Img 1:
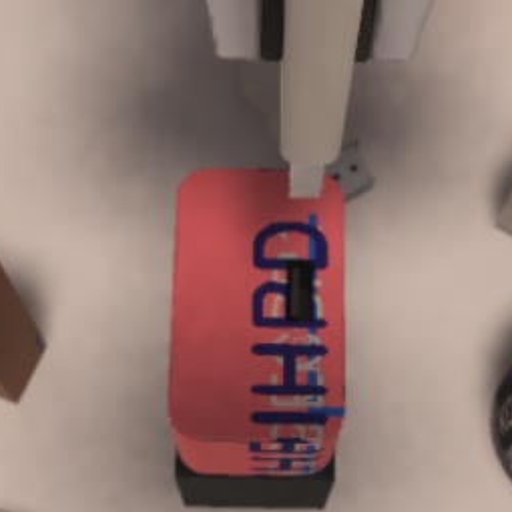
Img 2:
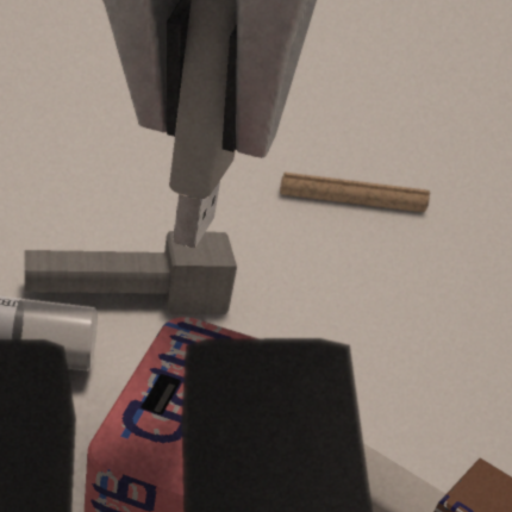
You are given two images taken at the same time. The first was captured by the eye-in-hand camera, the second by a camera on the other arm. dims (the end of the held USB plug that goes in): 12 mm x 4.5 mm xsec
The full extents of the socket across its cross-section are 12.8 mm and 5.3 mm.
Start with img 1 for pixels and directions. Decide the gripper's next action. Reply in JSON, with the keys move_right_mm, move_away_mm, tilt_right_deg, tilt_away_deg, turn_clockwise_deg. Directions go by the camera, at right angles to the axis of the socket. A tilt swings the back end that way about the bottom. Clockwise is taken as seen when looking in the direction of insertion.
{"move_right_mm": 1.6, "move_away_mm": 1.2, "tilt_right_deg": 0, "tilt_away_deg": 0, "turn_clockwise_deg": 0}

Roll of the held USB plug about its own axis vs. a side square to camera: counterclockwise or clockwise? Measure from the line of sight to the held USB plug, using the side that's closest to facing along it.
Counterclockwise
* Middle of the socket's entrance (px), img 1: (300, 290)
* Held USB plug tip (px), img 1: (304, 161)
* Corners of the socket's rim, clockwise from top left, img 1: (286, 259), (314, 260), (314, 322), (285, 321)
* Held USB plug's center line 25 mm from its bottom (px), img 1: (316, 30)
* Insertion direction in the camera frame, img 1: [0.01, 0.24, 0.97]
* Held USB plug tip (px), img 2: (193, 230)
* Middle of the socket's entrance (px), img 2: (161, 393)
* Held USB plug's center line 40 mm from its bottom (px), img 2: (225, 18)
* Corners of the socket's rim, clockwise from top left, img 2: (160, 373), (181, 380), (162, 415), (139, 408)
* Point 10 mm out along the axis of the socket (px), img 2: (165, 360)
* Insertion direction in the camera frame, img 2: [-0.09, 0.73, 0.68]
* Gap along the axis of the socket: 43 mm
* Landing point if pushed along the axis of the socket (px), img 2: (170, 393)
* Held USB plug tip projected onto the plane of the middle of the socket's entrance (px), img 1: (290, 295)
